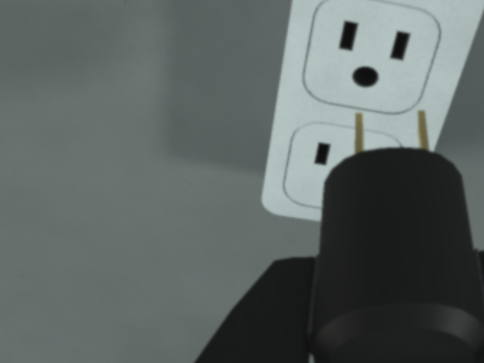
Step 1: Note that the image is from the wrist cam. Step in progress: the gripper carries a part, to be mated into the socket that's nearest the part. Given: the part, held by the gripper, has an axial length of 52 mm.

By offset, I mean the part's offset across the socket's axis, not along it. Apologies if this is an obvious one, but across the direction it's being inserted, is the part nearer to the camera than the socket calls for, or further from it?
further

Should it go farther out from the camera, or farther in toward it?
Farther in toward the camera, 1 mm.

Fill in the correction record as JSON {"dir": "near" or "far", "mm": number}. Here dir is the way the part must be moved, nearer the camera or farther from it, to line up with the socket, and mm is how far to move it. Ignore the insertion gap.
{"dir": "near", "mm": 1}

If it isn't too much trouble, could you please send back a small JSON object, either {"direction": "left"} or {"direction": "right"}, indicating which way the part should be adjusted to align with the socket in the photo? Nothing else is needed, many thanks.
{"direction": "left"}

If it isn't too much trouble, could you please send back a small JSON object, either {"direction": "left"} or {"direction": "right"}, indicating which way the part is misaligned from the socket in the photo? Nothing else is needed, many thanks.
{"direction": "right"}

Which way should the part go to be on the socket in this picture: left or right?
left

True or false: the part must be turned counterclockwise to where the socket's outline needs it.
False

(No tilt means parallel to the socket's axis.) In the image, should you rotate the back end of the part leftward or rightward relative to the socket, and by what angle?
Leftward, 2°

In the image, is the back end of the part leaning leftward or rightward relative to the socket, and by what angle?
Rightward, 2°

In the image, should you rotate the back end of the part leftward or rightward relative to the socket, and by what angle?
Leftward, 2°
